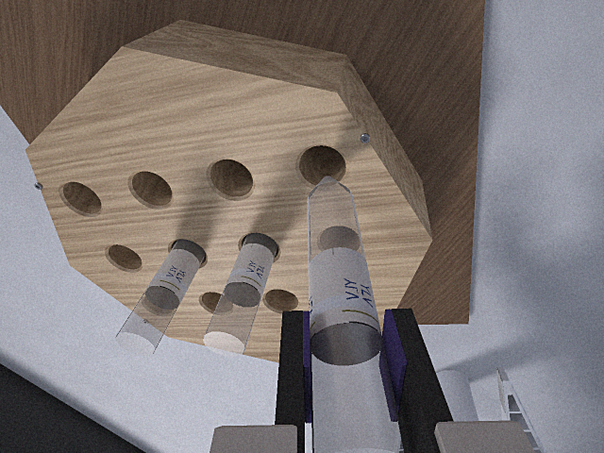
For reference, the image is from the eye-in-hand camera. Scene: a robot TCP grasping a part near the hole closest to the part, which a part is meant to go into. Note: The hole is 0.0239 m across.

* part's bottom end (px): (327, 180)
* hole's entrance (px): (322, 168)
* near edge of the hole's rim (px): (326, 147)
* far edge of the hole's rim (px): (318, 187)
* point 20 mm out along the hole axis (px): (316, 190)
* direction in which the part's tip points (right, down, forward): [-0.01, -0.60, 0.80]
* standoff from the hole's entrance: 8 mm
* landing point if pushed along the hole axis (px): (329, 171)
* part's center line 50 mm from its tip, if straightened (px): (313, 251)
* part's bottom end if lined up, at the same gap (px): (320, 177)
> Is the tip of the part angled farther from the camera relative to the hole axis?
yes
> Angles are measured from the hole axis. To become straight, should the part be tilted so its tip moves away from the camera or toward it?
It should be tilted so its tip moves toward the camera.
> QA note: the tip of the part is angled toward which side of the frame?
Left
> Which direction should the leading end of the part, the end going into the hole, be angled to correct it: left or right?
right
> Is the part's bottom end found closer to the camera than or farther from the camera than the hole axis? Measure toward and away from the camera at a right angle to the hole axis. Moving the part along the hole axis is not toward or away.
farther
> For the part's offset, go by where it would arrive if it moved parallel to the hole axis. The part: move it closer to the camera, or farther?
Closer
